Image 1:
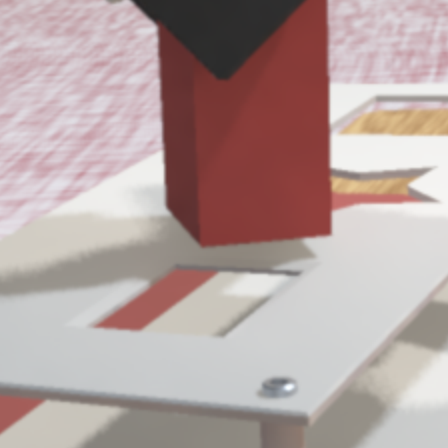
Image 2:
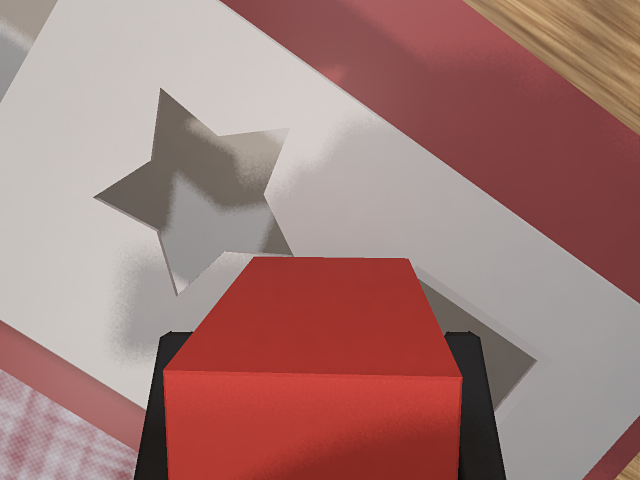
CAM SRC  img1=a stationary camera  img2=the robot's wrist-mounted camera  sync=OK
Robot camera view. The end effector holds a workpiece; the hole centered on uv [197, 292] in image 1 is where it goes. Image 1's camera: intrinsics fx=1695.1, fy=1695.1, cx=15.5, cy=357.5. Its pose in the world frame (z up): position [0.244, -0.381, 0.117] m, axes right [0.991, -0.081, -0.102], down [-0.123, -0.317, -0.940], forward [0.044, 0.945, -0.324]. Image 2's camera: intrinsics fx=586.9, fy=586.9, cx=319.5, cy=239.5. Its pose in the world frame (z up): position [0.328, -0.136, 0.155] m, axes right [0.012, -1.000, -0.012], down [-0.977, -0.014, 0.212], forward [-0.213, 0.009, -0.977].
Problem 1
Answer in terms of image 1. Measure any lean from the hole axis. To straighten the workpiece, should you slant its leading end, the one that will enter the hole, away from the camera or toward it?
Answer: away

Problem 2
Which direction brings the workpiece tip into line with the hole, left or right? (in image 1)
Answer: Left

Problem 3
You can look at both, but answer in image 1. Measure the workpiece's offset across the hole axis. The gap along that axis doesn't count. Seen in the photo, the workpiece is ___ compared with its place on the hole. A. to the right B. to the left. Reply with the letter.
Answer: A

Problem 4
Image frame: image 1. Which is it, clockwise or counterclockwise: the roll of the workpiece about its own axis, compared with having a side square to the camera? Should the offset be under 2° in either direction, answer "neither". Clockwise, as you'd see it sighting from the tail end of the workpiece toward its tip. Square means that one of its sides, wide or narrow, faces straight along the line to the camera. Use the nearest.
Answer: Counterclockwise

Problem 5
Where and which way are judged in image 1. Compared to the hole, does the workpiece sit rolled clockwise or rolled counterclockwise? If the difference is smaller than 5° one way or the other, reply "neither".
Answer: Counterclockwise

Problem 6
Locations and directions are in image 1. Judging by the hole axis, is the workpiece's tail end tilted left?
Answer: No

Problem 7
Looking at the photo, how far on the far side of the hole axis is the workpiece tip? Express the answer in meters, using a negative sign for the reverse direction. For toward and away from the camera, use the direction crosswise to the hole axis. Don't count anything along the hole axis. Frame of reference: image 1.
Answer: 0.0249

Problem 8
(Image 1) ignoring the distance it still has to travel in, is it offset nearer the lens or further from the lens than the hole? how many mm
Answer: further from the lens, 24.9 mm
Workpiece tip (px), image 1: (244, 222)
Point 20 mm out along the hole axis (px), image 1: (186, 150)
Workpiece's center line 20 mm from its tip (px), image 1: (240, 88)
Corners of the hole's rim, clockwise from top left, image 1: (83, 321), (175, 259), (303, 265), (222, 332)
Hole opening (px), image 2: (448, 361)
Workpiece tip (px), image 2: (330, 306)
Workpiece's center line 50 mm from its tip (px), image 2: (313, 447)
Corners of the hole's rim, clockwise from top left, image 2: (418, 279), (539, 362), (475, 438), (357, 359)
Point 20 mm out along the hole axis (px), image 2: (472, 412)
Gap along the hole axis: 0.0028 m
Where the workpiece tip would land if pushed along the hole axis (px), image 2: (330, 302)
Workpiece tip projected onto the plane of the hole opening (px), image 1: (245, 240)
